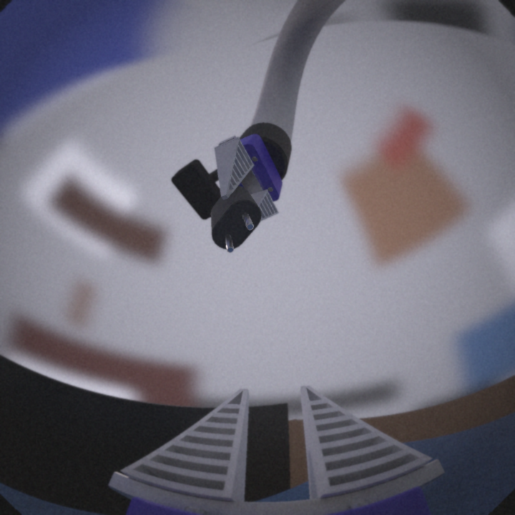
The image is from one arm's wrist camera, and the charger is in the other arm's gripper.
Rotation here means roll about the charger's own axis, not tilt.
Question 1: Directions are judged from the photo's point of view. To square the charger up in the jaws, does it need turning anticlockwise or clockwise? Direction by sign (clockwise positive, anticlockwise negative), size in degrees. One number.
21
